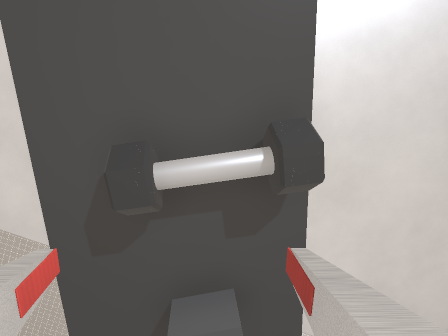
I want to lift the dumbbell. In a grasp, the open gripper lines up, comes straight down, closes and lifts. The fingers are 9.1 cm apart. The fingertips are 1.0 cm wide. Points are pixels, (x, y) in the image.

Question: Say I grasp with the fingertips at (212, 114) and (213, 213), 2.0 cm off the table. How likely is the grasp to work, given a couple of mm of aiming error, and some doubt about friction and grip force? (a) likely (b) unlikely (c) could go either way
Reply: a
